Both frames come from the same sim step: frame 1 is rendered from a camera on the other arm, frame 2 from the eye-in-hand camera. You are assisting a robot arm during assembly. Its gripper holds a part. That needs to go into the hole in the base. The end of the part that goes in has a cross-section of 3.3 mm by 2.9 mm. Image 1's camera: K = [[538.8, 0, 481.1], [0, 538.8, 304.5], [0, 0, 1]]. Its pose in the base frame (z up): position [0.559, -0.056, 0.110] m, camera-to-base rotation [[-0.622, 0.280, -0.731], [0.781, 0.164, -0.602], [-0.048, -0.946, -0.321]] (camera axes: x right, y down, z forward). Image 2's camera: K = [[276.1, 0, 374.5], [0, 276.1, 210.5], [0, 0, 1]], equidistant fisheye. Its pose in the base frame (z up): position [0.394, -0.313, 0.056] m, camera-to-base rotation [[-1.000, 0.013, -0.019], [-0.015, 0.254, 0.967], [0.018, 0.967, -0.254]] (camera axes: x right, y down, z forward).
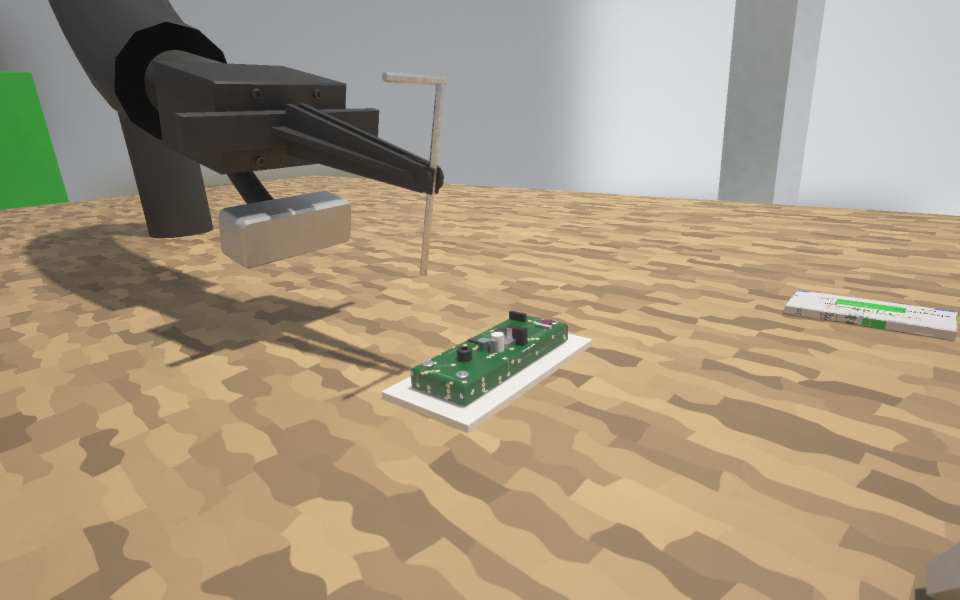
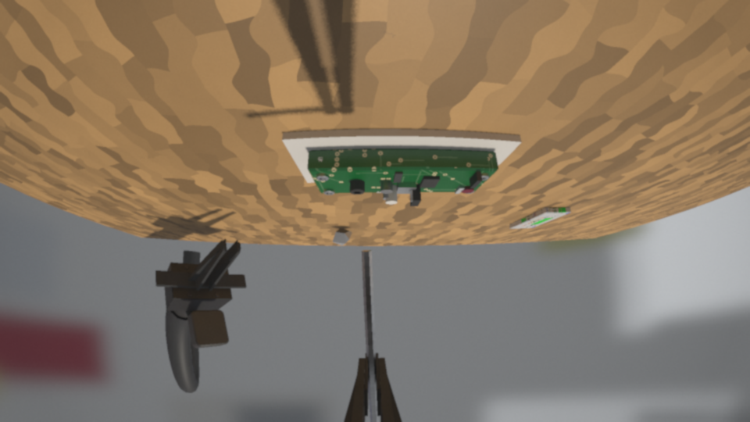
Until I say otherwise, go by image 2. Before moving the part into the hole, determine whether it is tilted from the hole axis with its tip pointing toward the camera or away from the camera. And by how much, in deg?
Toward, 12°
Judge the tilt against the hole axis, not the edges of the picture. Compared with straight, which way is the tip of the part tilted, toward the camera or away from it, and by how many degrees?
Toward the camera, 12°
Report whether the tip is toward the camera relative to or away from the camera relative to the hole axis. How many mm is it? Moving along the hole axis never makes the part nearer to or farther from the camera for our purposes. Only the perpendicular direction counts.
Toward, 26 mm
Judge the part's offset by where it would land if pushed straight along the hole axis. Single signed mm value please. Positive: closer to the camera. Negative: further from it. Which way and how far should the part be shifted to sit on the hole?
-26
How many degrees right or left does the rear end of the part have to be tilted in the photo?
2° left.
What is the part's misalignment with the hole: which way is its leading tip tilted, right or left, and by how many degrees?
Left, 2 degrees
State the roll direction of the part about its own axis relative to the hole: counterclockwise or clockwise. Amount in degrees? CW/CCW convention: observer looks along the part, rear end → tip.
Hard to tell from this view: somewhere between 13° clockwise and 27° counterclockwise. A closer look or another angle would help.
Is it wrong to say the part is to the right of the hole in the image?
No
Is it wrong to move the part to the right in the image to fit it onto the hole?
Yes
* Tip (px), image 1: [423, 275]
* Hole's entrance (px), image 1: [464, 348]
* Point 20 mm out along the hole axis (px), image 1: [461, 304]
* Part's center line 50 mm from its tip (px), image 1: [433, 163]
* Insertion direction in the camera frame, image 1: [0.05, 0.95, 0.32]
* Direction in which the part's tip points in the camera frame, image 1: [-0.13, 0.90, 0.42]
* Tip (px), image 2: [366, 250]
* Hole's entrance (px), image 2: [357, 192]
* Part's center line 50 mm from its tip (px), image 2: [372, 384]
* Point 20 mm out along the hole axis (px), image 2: [357, 238]
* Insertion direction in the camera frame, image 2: [-0.02, -0.97, 0.25]
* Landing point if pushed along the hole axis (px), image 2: [365, 169]
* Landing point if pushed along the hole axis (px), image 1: [428, 333]
